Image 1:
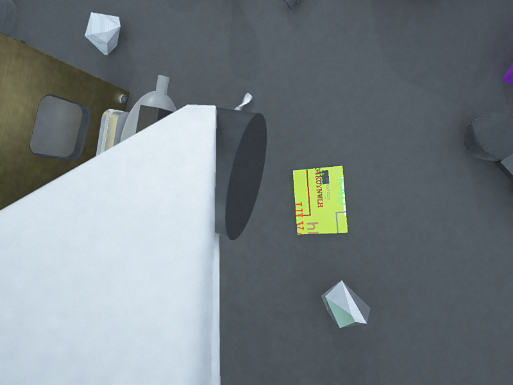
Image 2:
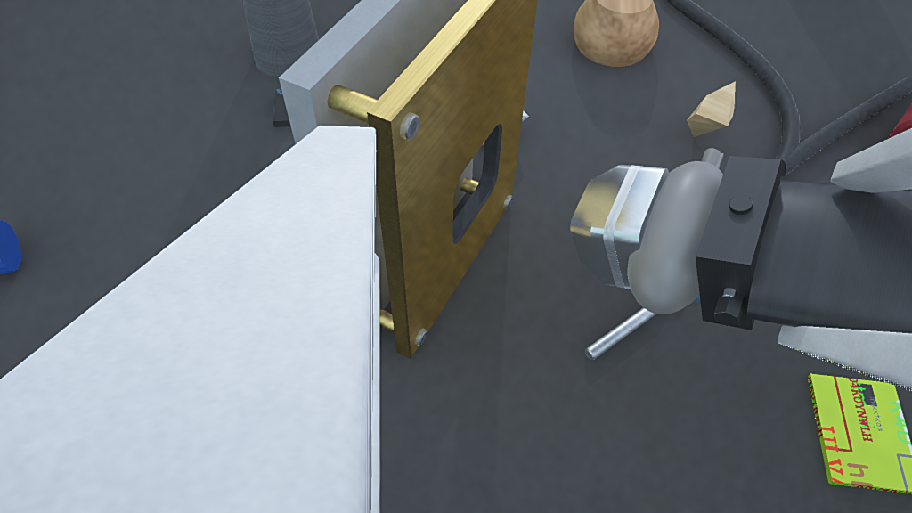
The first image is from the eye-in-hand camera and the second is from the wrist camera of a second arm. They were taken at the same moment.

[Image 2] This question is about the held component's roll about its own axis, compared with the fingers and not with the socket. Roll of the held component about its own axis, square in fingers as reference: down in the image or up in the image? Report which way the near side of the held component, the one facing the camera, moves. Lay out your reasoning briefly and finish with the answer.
Across its tip, its midline runs from [575, 246] to [597, 197]
Square in the fingers, that would run from [579, 252] to [594, 190]
So it's rolled about 24° up in the image
Final answer: up

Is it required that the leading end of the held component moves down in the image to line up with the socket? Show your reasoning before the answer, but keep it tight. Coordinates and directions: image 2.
Tip at [586, 221], socket at [477, 185]
Gap along the axis ≈ 32.1 mm
Pushed straight in, it lands at [482, 179]
Its miss has a component of 7.2 px up in the image
Scale that way ≈ 3.53 px/mm
Offset = 7.2 / 3.53 = 2.0 mm
Final answer: yes

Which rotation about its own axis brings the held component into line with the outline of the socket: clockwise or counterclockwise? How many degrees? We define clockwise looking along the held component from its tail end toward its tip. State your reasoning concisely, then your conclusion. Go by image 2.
Across its tip, its midline runs from [575, 246] to [597, 197]
Matched to the socket, that would run from [575, 244] to [598, 199]
So it's rolled about 5° counterclockwise
Final answer: 5° clockwise

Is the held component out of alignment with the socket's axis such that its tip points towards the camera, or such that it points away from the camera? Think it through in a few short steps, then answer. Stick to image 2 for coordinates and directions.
If it were straight, the held component would be seen about 84° from end-on
It's seen about 69° from end-on
Its tail end leans 84 - 69 = 15° towards the camera, so its tip points away from the camera
Final answer: away

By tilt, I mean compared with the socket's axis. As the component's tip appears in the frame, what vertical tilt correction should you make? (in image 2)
Tip tilted up

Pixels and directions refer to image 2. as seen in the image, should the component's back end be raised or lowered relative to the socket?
it should be lowered.

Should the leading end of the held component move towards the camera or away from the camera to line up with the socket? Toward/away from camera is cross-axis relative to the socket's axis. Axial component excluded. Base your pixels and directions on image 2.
towards

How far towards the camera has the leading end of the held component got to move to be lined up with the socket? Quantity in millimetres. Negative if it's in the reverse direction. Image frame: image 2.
2.4
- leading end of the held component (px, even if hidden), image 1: [118, 139]
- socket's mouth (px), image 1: [62, 129]
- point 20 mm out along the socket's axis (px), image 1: [95, 139]
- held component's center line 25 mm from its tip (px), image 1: [149, 149]
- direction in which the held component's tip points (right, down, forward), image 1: [-0.77, -0.25, 0.59]
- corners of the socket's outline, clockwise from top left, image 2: [502, 119], [495, 185], [453, 248], [455, 184]
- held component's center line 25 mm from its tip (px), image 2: [679, 234]
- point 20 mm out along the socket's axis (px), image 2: [542, 211]
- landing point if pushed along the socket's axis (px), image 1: [65, 123]
